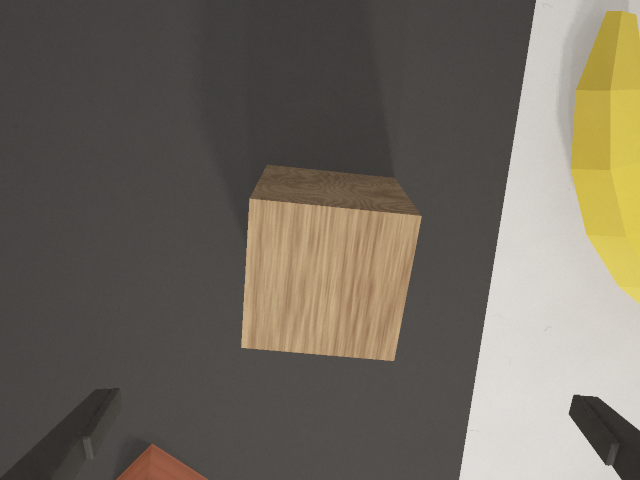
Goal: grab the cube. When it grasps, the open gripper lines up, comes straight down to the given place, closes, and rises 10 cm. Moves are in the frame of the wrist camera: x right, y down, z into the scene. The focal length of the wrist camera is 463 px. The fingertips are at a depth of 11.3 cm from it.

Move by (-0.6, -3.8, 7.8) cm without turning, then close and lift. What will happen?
It's held firmly, and lifts cleanly.

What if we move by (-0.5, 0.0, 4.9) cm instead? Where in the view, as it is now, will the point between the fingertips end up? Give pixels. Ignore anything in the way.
(325, 352)

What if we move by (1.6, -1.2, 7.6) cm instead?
(375, 307)

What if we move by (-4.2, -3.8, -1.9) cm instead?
(147, 244)

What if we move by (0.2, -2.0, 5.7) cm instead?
(344, 291)

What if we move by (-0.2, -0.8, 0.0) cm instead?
(340, 366)

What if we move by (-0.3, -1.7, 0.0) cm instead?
(336, 332)
